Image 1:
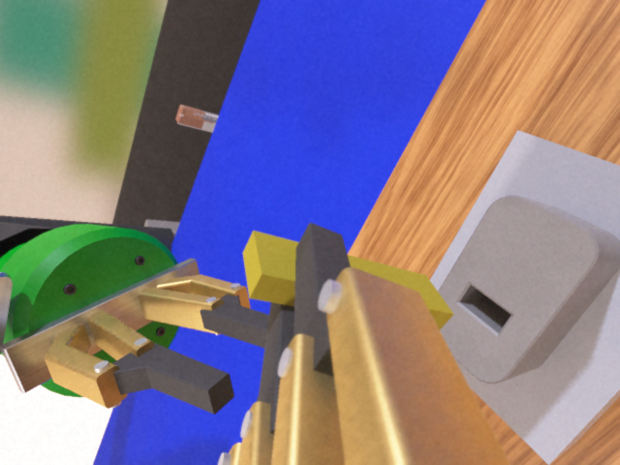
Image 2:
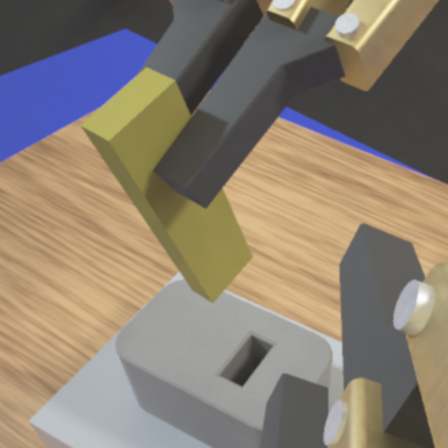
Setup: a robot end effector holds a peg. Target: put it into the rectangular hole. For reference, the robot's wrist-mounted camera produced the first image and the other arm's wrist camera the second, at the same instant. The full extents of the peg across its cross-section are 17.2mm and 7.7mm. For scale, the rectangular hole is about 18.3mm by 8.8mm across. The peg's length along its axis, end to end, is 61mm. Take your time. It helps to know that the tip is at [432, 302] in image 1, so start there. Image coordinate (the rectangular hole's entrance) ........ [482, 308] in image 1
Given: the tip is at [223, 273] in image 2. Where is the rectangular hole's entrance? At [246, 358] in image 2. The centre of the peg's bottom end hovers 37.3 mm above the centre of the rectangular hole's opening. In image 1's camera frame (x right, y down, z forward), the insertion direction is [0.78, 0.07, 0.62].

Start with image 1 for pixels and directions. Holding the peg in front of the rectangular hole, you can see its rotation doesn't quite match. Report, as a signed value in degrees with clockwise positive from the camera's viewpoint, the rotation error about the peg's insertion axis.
+8 degrees
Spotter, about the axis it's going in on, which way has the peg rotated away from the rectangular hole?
Clockwise
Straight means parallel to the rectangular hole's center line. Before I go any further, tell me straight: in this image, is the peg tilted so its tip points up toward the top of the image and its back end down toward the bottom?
No
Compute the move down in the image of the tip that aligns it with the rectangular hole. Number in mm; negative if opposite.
4
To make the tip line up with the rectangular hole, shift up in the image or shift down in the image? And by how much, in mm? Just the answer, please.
down, 4 mm
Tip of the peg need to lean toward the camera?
No
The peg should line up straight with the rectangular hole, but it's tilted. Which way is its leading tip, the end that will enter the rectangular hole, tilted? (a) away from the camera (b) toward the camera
b
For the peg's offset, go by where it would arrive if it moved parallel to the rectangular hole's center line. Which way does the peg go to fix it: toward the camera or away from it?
Away from the camera, 3 mm.
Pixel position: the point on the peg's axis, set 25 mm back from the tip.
[368, 288]
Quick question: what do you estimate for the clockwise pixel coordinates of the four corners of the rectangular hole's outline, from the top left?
[469, 284], [510, 315], [497, 333], [458, 302]
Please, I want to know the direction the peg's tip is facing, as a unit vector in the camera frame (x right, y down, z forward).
[0.87, 0.24, 0.43]
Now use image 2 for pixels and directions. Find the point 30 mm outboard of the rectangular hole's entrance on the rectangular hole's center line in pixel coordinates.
[240, 297]
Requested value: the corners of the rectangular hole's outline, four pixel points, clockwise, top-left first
[251, 333], [273, 343], [242, 385], [218, 373]
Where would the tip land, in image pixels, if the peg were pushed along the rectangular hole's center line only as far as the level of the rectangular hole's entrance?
[233, 352]
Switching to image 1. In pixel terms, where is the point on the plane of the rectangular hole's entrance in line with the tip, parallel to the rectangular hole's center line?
[489, 297]
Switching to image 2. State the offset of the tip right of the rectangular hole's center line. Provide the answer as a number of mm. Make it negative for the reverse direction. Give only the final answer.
-4
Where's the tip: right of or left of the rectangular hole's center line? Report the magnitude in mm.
left, 4 mm
